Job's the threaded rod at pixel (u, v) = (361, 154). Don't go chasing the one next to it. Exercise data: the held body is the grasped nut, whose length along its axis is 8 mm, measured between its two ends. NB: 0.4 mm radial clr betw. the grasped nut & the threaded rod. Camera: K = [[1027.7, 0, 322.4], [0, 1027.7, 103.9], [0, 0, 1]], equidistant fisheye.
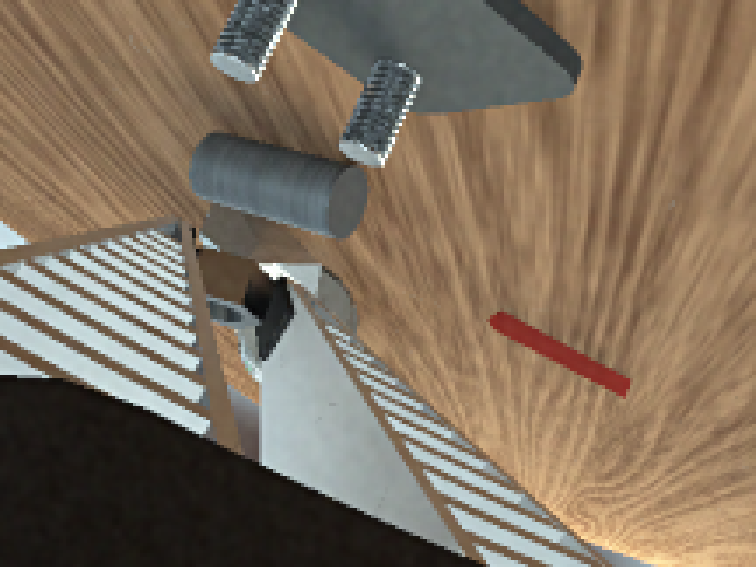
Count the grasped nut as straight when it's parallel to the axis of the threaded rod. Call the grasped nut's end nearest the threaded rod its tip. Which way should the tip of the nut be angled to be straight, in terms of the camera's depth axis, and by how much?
Toward the camera, 9°
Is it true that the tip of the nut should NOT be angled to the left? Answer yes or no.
yes
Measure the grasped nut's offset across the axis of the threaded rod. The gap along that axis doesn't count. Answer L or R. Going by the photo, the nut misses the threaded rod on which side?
L
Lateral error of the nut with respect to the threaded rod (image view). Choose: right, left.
Left
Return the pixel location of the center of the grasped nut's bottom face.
[227, 266]
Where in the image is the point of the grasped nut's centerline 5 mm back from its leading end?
[219, 292]
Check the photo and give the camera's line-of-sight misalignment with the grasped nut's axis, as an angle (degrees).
72°
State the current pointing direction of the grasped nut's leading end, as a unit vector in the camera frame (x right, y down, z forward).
[0.24, -0.85, 0.48]
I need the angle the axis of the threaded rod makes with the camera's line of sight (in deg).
72°
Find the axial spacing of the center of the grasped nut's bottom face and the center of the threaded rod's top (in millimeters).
31 mm
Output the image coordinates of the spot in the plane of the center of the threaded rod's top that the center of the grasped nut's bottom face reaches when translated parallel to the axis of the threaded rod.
[297, 119]
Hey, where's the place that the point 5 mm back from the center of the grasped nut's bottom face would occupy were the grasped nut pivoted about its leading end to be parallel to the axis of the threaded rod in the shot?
[215, 291]
